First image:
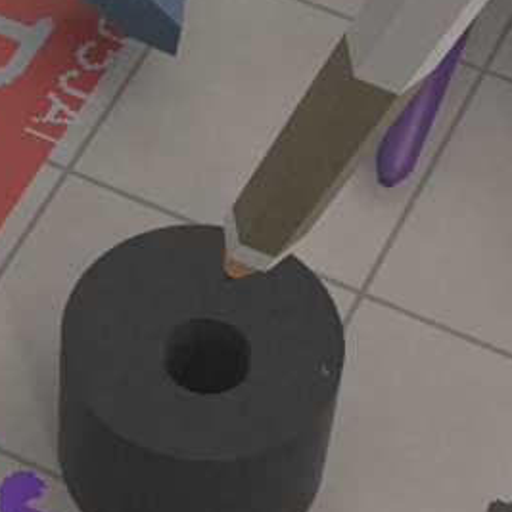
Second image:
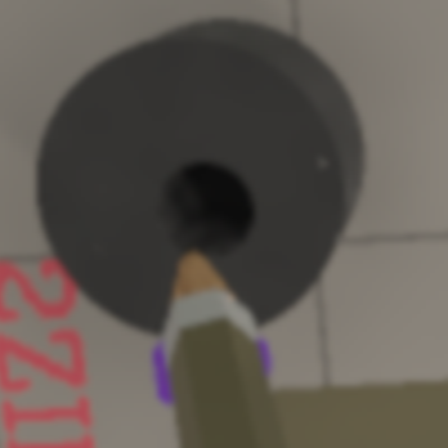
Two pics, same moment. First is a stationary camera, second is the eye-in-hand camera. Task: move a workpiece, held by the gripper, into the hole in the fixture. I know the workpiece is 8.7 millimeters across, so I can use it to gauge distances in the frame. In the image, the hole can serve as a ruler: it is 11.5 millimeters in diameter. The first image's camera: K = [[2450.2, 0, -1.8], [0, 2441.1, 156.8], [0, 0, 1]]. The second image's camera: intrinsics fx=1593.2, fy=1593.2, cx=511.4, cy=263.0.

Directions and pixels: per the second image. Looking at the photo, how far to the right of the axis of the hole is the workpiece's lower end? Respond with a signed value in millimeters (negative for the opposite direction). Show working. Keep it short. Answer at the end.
Leading end at [189, 246], hole at [205, 210]
Gap along the axis ≈ 18.7 mm
Pushed straight in, it lands at [221, 211]
Its miss has a component of 15.3 px right
Scale that way ≈ 8.56 px/mm
Offset = 15.3 / 8.56 = 1.8 mm
Answer: +1.8

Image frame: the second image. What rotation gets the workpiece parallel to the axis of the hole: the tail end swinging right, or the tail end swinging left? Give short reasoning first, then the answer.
Leading end at [189, 246]
30 mm back along its center line: [220, 391]
If it were straight, that would be at [121, 322]
The difference has a component of 90.4 px right
At about 11.34 px/mm, that's 90.4 / 11.34 = 8.0 mm
Its tail end leans asin(8.0 / 30) = 15° that way, so its leading end points left
Answer: left

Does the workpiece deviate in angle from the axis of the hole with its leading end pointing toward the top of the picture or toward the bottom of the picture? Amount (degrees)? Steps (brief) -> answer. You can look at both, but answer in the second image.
Leading end at [189, 246]
30 mm back along its center line: [220, 391]
If it were straight, that would be at [121, 322]
The difference has a component of 75.2 px toward the bottom of the picture
At about 10.9 px/mm, that's 75.2 / 10.9 = 6.9 mm
Its tail end leans asin(6.9 / 30) = 13° that way, so its leading end points toward the top of the picture
Answer: up, 13°
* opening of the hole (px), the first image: [206, 355]
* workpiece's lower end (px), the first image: [228, 277]
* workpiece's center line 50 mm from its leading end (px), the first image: [321, 146]
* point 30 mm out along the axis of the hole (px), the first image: [222, 214]
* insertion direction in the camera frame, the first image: [0.01, 0.61, 0.79]
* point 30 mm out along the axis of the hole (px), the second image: [149, 270]
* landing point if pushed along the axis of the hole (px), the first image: [218, 362]

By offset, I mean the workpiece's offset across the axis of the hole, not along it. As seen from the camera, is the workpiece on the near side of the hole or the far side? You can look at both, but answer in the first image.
near
